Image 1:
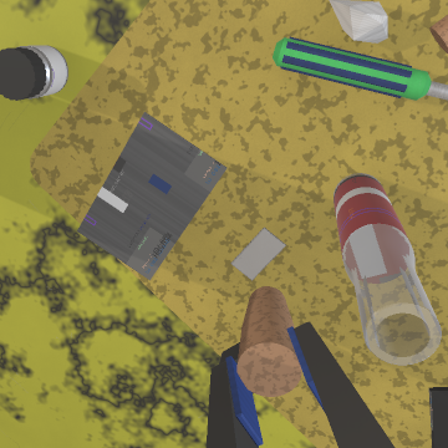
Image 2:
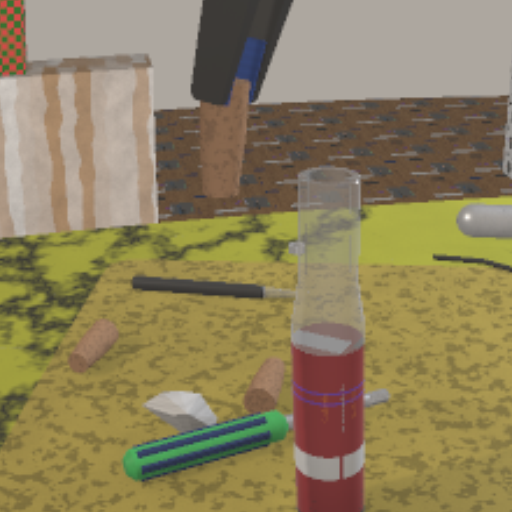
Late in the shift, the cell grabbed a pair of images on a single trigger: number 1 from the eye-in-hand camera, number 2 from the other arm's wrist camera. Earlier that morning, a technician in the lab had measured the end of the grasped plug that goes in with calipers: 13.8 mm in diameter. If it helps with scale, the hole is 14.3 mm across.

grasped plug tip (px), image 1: (267, 302)
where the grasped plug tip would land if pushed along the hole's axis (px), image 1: (267, 301)
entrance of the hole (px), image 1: (402, 335)
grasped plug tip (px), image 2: (220, 193)
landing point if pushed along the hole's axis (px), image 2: (220, 195)

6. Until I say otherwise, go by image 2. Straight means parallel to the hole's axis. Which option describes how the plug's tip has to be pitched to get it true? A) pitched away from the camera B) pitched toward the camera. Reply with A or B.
A

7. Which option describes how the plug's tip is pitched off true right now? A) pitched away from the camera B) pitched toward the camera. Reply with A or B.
B

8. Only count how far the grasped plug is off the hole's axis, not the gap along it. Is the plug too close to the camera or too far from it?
Too close

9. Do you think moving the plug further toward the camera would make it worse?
Yes
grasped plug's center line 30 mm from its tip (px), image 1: (268, 361)

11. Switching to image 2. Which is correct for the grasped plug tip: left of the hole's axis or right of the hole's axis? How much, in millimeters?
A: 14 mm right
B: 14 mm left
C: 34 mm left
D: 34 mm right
C

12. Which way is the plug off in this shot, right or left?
It's off to the left.

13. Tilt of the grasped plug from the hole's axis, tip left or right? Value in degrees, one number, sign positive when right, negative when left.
-3

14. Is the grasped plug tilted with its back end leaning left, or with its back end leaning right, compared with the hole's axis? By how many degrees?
right, 3°
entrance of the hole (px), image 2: (329, 175)
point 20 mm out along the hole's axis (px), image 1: (416, 379)
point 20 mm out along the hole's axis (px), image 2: (331, 114)
